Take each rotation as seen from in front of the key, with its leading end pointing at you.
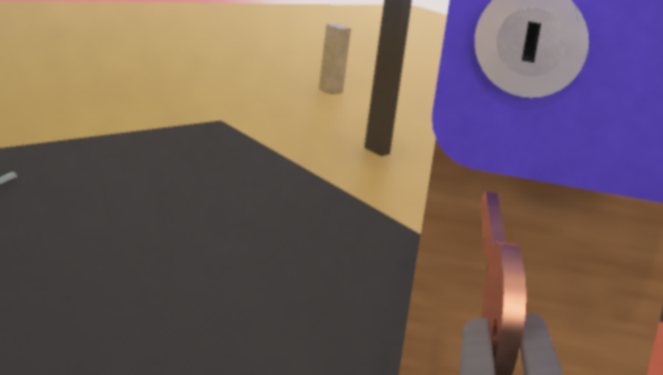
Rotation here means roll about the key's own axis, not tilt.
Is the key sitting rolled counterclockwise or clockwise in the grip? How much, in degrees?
12.6 degrees counterclockwise
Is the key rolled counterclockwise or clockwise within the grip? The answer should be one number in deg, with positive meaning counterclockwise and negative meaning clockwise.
12.6
